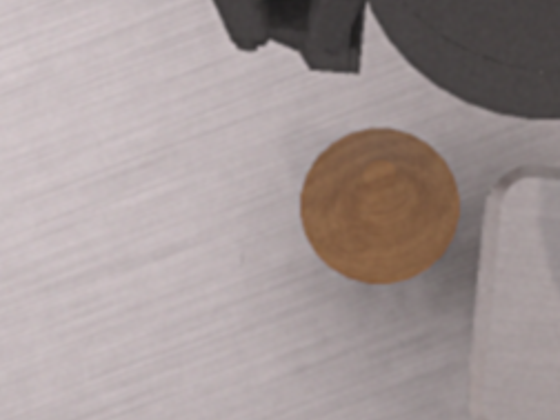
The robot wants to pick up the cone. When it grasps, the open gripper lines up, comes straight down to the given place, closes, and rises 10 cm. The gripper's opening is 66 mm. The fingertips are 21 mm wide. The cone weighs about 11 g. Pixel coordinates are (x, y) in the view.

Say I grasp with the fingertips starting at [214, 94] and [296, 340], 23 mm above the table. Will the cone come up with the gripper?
No
